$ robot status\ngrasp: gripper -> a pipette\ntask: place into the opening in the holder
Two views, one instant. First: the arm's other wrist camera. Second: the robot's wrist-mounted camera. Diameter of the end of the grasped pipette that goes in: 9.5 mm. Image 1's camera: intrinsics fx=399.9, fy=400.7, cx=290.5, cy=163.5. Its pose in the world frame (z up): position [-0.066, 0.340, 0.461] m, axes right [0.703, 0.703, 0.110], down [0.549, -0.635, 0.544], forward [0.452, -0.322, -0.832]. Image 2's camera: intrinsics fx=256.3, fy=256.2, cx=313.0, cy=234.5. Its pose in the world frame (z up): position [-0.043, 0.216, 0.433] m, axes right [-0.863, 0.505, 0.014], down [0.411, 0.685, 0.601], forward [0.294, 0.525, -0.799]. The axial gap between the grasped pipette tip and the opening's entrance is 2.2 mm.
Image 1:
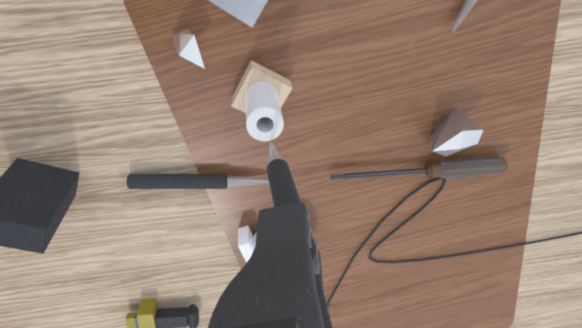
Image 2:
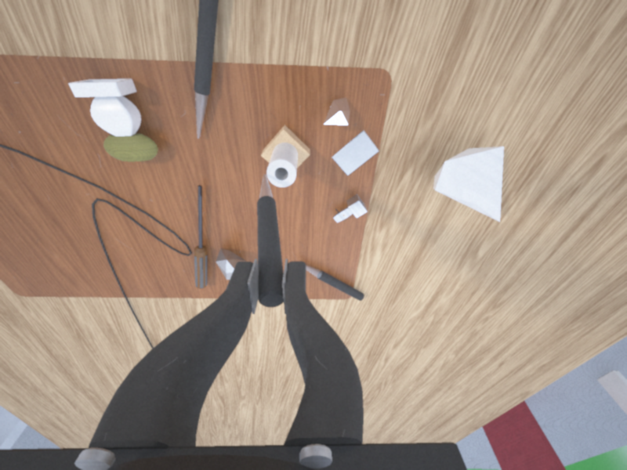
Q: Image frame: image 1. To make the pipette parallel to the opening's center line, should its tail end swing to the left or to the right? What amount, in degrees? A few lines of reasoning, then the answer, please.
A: Tip at [270, 143]
50 mm back along its center line: [281, 181]
If it were straight, that would be at [278, 197]
The difference has a component of 4.9 px to the right
At about 2.14 px/mm, that's 4.9 / 2.14 = 2.3 mm
Its tail end leans asin(2.3 / 50) = 3° that way, so its tip points to the left
Answer: Left, 3°
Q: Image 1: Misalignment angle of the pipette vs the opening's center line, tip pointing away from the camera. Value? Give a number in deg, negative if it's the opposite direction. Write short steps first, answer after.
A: Tip at [270, 143]
50 mm back along its center line: [281, 181]
If it were straight, that would be at [278, 197]
The difference has a component of 14.2 px nearer to the camera
At about 1.71 px/mm, that's 14.2 / 1.71 = 8.3 mm
Its tail end leans asin(8.3 / 50) = 10° that way, so its tip points further from the camera
Answer: 10
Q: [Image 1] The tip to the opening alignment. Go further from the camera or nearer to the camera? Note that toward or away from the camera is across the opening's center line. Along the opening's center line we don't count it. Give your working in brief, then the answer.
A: Image 1: tip at [270, 143], opening at [265, 124]
Image 2: tip at [264, 175], opening at [281, 174]
Let g be the gap along the axis, d the offset away from image 1's camera, and s the offset to the right in image 1
s ≈ 1.9 mm
In image 1 it looks 11.2 mm out along the axis: 0.46 g + 0.89 d - 0.01 s = 11.2
In image 2 it looks -11.3 mm across the axis (right is positive): -1.0 d + 0.09 s = -11.3
Solving: g = 2.2 mm, d = 11.5 mm
Answer: Nearer
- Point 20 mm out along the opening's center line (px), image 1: [267, 142]
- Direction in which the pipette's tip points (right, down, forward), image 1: [-0.14, -0.39, 0.91]
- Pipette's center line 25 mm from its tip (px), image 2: [265, 193]
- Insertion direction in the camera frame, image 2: [-0.01, -0.60, 0.80]
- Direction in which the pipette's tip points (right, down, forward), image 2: [-0.17, -0.65, 0.74]
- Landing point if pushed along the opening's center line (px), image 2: [265, 173]
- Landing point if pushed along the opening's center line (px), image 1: [270, 142]
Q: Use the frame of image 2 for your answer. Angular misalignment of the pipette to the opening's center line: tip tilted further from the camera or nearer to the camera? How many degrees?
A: Nearer, 1°
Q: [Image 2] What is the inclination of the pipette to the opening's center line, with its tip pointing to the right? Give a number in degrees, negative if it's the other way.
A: -10
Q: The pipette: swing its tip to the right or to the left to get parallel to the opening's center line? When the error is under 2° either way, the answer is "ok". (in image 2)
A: Right
